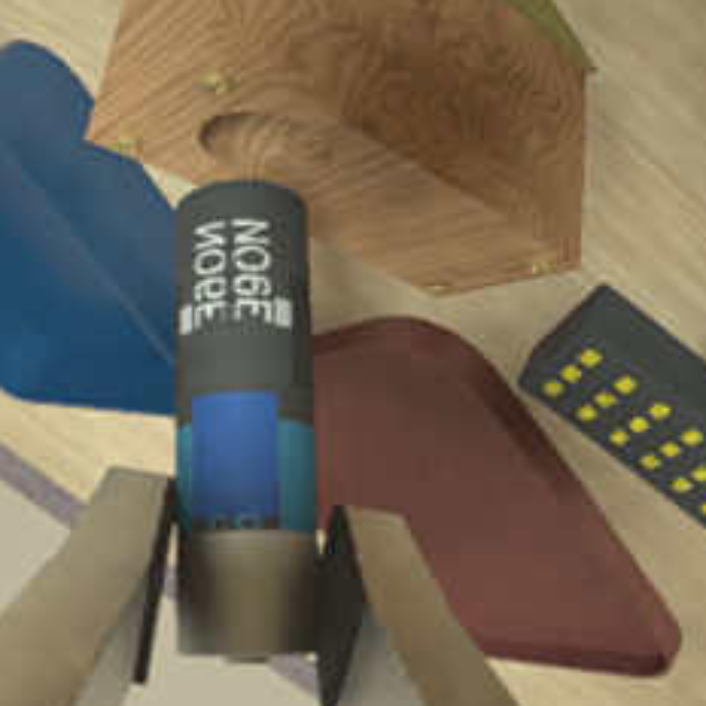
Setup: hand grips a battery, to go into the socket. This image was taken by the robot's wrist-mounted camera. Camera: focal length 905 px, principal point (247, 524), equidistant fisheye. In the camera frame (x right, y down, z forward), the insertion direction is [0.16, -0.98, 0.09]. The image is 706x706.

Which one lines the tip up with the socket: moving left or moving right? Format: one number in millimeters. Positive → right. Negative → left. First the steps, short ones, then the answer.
Tip at (241, 208), socket at (265, 147)
Gap along the axis ≈ 12.0 mm
Pushed straight in, it lands at (253, 145)
Its miss has a component of 12.0 px left
Scale that way ≈ 6.09 px/mm
Offset = 12.0 / 6.09 = 2.0 mm
So: 2.0
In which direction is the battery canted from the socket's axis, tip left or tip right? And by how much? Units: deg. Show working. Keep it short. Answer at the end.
Tip at (241, 208)
50 mm back along its center line: (246, 518)
If it were straight, that would be at (186, 515)
The difference has a component of 59.6 px right
At about 6.77 px/mm, that's 59.6 / 6.77 = 8.8 mm
Its tail end leans asin(8.8 / 50) = 10° that way, so its tip points left
So: Left, 10°
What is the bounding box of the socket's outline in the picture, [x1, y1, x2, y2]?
[198, 111, 332, 178]
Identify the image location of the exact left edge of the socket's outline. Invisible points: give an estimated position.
(198, 135)
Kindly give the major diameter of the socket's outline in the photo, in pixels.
136 px
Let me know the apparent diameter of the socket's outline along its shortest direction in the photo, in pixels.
63 px
